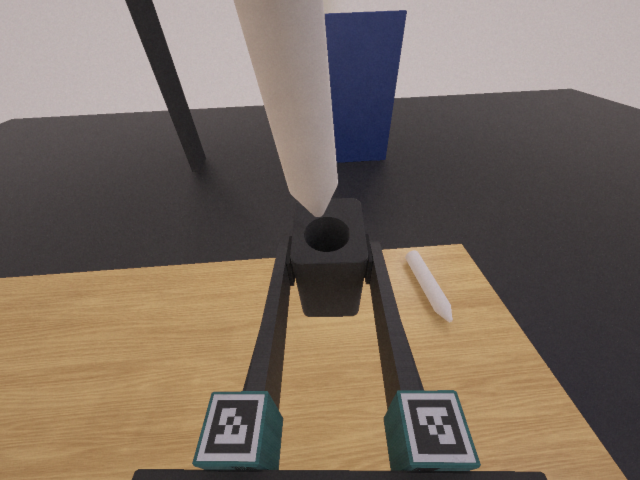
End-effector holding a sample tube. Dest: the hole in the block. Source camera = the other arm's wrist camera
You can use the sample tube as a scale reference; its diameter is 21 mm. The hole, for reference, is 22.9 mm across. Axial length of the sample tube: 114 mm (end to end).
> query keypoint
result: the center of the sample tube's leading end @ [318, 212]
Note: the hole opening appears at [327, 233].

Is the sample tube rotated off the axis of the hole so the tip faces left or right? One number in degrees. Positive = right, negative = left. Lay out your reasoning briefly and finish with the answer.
Tip at [318, 212]
50 mm back along its center line: [299, 110]
If it were straight, that would be at [310, 104]
The difference has a component of 11.4 px left
At about 3.06 px/mm, that's 11.4 / 3.06 = 3.7 mm
Its back end leans asin(3.7 / 50) = 4° that way, so its tip points right
Final answer: 4
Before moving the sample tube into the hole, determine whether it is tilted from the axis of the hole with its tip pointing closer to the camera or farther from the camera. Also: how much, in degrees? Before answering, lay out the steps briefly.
If it were straight, the sample tube would be seen about 45° from end-on
It's seen about 42° from end-on
Its back end leans 45 - 42 = 3° closer to the camera, so its tip points farther from the camera
Final answer: 3° farther
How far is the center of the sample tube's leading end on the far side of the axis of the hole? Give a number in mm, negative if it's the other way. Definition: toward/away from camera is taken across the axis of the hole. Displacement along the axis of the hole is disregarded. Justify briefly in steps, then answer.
Tip at [318, 212], hole at [327, 233]
Gap along the axis ≈ 9.9 mm
Pushed straight in, it lands at [319, 226]
Its miss has a component of 7.0 px farther from the camera
Scale that way ≈ 1.5 px/mm
Offset = 7.0 / 1.5 = 4.7 mm
Final answer: 4.7
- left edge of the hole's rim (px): [304, 234]
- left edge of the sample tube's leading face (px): [312, 213]
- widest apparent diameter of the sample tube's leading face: 11 px
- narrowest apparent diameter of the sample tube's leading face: 8 px
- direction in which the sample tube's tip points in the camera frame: [0.12, 0.58, 0.81]
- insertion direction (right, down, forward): [0.04, 0.63, 0.77]
